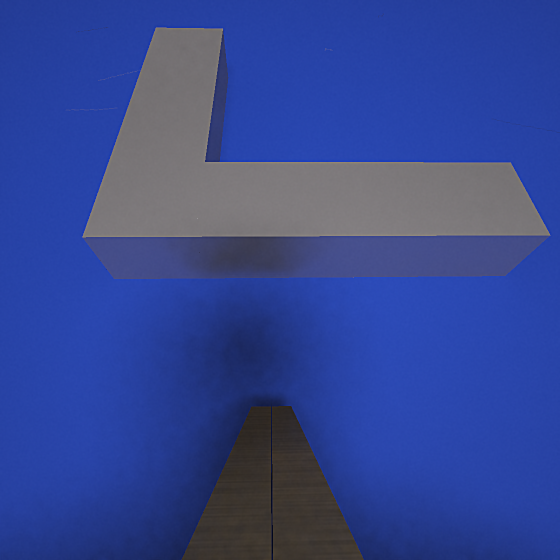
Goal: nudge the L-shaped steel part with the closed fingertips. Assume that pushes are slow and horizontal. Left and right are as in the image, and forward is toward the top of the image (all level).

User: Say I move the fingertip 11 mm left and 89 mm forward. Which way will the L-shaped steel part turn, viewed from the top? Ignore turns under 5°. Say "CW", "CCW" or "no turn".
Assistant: no turn
